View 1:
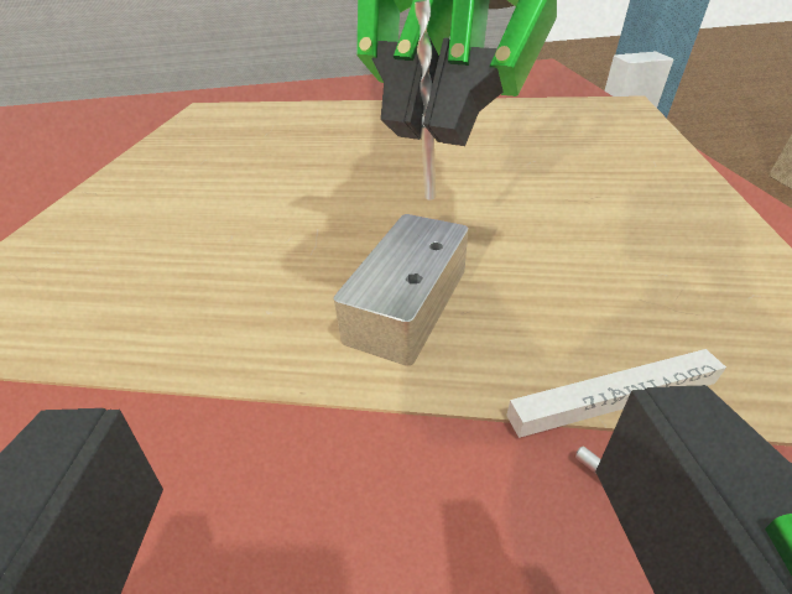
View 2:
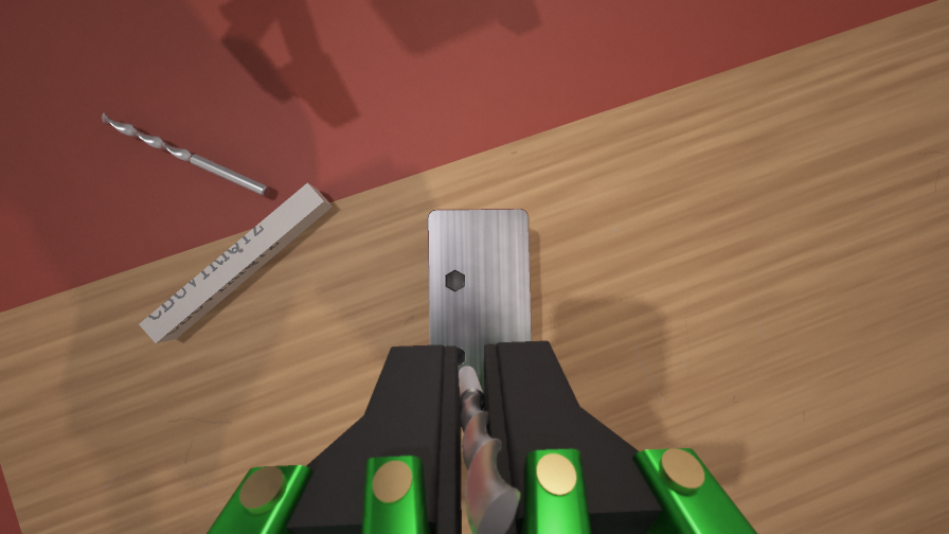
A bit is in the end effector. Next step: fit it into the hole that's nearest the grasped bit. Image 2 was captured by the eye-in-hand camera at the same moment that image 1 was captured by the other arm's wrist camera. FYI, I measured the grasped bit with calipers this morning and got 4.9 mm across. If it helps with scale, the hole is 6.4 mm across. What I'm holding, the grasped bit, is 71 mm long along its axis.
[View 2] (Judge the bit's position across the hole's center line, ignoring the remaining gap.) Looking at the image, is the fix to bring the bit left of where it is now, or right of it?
The fix is to bring it left.
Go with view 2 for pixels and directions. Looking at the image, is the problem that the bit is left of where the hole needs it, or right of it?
It's right of it.
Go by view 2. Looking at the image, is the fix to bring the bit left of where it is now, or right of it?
The fix is to bring it left.
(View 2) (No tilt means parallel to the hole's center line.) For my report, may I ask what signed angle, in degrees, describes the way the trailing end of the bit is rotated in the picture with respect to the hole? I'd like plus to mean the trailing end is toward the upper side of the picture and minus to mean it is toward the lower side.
+6°
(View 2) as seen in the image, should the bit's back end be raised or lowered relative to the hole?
it should be lowered.
